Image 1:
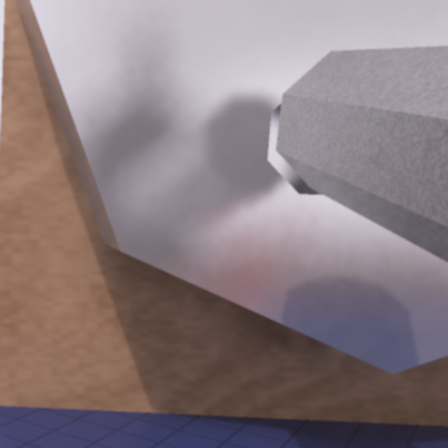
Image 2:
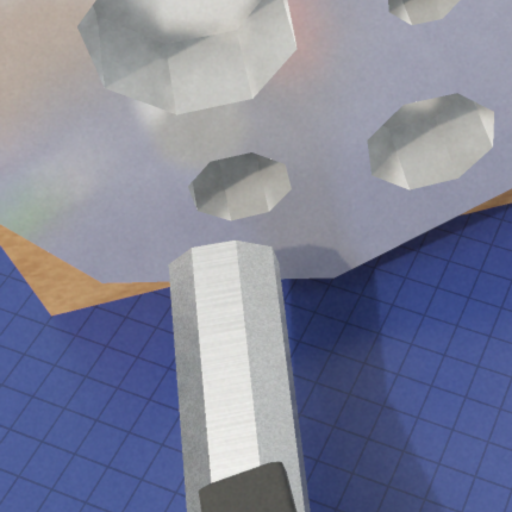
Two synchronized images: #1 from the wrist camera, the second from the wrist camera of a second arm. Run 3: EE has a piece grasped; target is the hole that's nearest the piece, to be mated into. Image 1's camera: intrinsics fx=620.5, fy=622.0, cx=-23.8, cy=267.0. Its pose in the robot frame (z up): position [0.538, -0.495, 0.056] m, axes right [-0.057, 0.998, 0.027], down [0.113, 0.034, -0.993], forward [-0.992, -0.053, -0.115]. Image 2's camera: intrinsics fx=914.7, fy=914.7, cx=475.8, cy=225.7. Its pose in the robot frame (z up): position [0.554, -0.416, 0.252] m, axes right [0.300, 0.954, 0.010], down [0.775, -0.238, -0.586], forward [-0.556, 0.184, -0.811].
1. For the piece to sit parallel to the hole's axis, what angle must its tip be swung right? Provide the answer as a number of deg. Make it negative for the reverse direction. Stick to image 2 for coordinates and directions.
-4
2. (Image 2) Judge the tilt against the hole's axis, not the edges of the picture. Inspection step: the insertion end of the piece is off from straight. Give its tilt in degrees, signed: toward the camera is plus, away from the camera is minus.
12°
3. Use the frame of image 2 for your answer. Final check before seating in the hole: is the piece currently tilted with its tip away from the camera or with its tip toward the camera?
It is tilted with its tip 12° toward the camera.
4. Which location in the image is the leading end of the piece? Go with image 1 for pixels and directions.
(350, 121)
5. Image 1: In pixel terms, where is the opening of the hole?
(328, 137)
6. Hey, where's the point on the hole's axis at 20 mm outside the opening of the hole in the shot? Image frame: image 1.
(384, 126)
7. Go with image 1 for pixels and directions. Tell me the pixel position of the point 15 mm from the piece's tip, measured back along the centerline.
(390, 130)
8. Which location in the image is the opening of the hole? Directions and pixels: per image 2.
(240, 187)
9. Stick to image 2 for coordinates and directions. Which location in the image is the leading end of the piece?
(225, 263)
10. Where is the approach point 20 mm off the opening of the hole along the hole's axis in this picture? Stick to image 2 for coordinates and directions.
(254, 250)
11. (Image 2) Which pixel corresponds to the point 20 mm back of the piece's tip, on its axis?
(233, 343)
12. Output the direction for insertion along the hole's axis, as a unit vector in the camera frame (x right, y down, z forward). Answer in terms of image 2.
[-0.30, -0.78, 0.56]
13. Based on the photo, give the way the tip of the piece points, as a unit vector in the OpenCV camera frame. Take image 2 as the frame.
[-0.20, -0.90, 0.39]
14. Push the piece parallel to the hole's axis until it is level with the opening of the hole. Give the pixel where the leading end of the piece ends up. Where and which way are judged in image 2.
(212, 193)
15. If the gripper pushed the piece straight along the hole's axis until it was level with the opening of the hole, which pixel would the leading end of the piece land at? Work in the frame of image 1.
(293, 134)
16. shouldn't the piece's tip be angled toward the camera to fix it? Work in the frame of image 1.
yes
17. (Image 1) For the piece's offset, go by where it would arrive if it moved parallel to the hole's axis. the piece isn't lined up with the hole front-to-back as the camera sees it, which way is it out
forward, toward the camera
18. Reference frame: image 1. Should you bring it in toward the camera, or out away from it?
Out away from it
